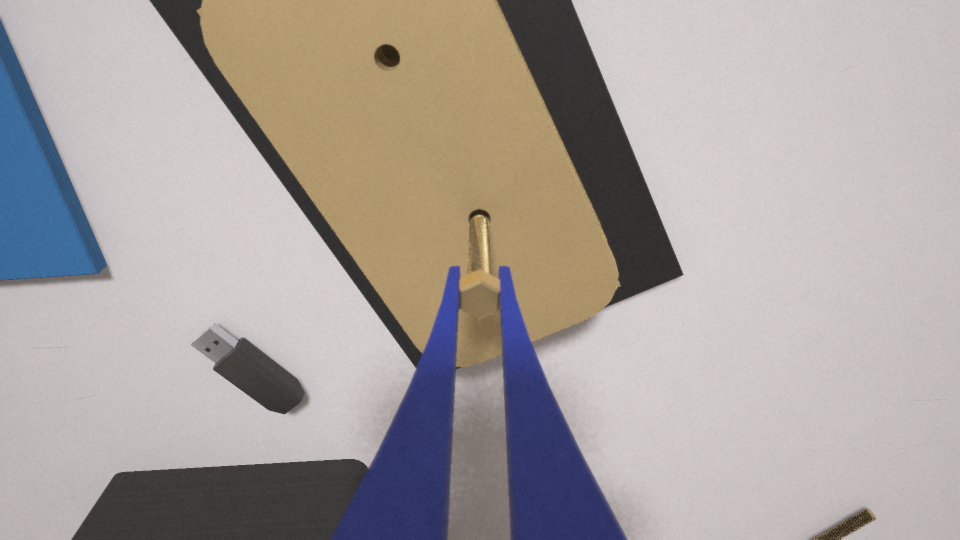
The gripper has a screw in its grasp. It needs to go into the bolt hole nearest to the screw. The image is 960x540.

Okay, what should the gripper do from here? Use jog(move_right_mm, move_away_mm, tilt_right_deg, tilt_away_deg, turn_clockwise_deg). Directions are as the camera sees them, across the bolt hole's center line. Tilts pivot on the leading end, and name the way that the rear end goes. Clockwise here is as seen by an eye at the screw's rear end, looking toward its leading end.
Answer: jog(0.0, 0.0, 0, 0, 0)
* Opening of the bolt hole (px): (479, 219)
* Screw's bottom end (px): (479, 224)
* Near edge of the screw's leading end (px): (479, 214)
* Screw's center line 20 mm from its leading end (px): (479, 257)
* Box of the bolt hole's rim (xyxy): [468, 209, 490, 229]
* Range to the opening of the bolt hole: 17.6 cm
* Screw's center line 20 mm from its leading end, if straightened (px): (479, 257)
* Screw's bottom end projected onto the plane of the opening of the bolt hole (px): (479, 219)
